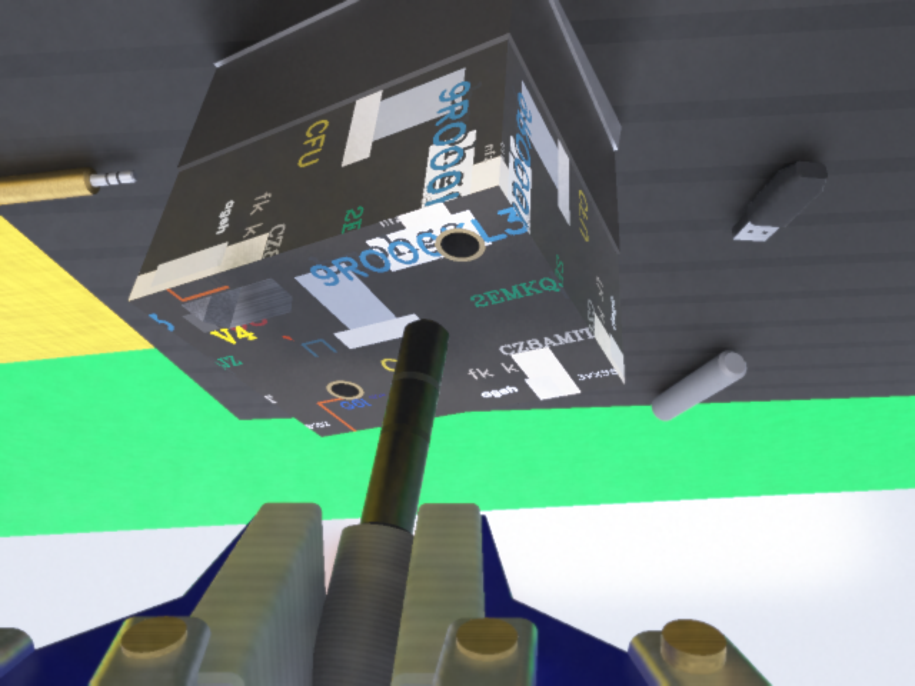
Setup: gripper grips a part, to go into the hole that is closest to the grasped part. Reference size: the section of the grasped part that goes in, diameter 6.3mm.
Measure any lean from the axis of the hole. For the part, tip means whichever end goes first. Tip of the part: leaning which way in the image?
Right

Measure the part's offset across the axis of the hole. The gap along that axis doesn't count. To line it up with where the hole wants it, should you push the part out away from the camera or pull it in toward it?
Push out

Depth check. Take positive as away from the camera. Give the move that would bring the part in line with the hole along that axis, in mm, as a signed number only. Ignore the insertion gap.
+10

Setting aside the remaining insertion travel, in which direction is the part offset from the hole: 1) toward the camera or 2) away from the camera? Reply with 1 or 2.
1

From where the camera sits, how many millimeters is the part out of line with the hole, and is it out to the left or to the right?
4 mm, to the left
